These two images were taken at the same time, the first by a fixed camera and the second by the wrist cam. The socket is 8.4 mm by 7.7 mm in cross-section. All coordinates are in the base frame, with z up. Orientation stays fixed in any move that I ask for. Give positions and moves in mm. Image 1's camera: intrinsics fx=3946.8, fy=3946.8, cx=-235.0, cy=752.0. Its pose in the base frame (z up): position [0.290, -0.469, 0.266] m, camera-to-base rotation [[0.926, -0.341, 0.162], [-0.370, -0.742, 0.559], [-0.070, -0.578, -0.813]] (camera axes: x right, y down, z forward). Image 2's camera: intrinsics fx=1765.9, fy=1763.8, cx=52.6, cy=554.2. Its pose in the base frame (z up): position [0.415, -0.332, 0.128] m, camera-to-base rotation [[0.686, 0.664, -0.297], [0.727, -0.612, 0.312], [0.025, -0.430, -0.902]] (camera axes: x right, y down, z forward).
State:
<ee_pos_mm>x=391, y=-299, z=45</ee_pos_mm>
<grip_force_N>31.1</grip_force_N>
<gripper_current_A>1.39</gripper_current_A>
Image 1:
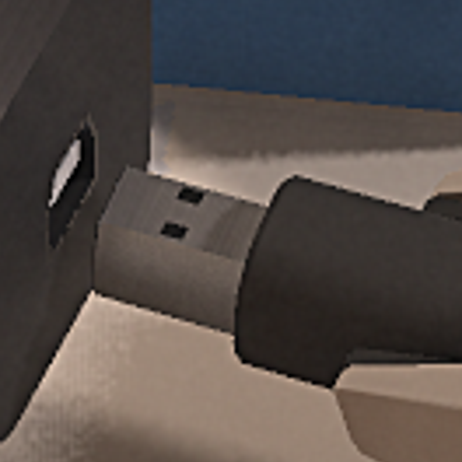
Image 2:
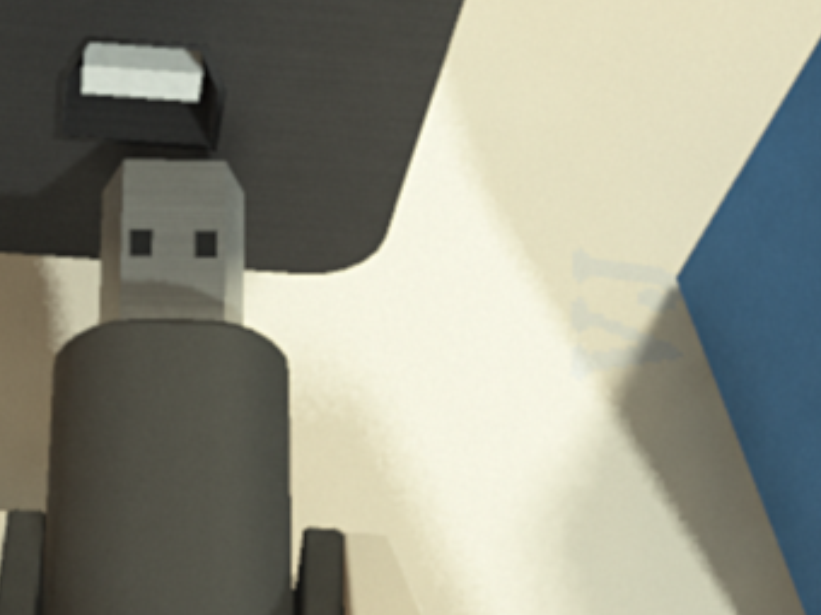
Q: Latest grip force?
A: 31.1 N
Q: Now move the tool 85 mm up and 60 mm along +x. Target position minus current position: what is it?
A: x=60, y=0, z=85
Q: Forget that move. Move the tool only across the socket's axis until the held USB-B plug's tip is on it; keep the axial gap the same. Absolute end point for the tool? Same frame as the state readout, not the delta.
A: x=389, y=-301, z=51
